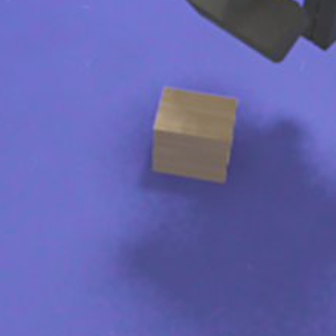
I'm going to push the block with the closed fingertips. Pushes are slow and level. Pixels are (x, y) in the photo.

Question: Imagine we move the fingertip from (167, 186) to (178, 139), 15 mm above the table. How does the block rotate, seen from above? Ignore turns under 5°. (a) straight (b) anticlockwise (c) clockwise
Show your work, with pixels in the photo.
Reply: In the photo, it goes mostly up.
The center of mass is at (194, 135). Projected to the push's height, it's at (193, 141).
The push's line passes left of the center of mass.
Pushing up, left of the center of mass, turns it clockwise.
Answer: c
